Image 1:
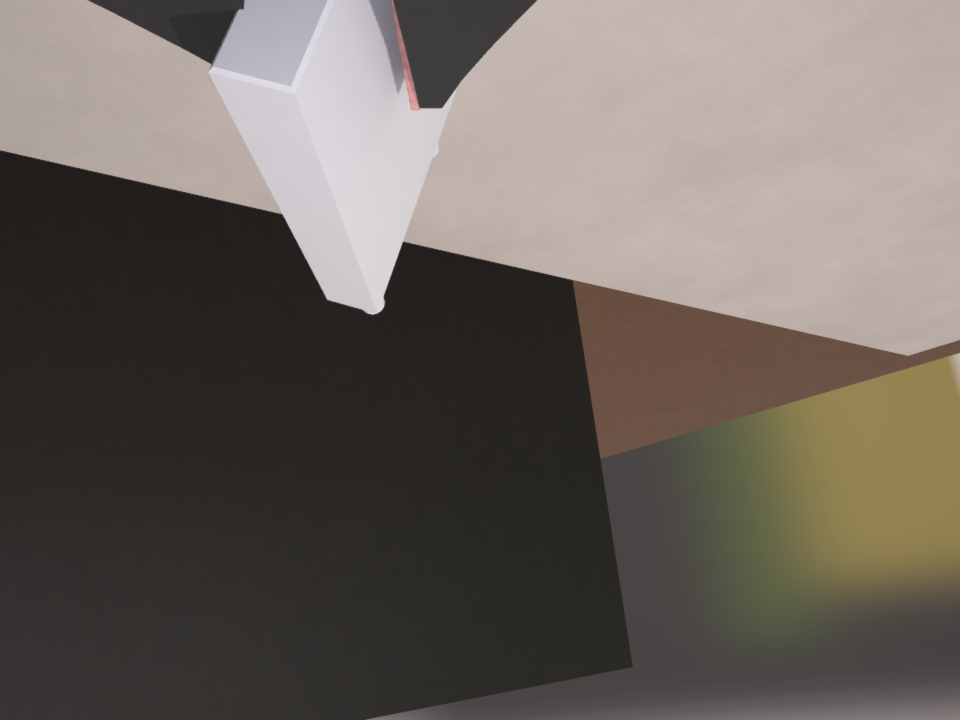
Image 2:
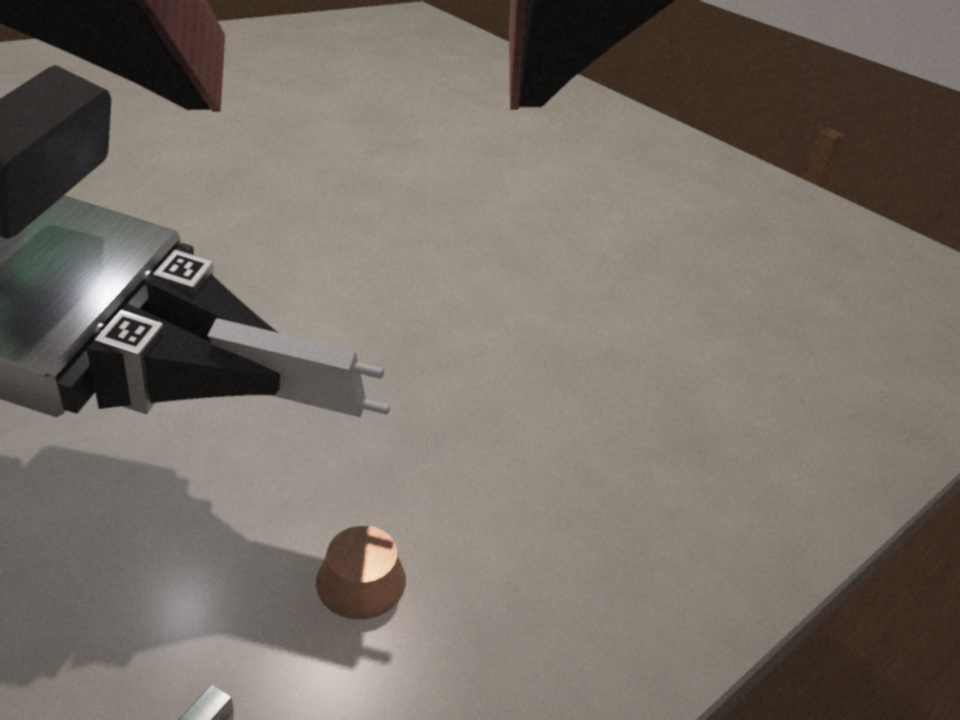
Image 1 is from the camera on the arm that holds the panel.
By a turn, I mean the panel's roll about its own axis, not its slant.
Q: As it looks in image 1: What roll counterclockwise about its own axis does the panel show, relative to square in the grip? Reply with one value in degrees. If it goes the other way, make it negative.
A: -17

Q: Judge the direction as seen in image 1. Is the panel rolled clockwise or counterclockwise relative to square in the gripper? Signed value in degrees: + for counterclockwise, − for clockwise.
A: -17

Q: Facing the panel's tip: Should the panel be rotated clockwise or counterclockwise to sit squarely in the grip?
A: Clockwise

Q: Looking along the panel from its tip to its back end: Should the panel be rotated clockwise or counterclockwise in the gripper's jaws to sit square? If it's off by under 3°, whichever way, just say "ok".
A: Clockwise

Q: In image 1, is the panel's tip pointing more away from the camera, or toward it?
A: Away
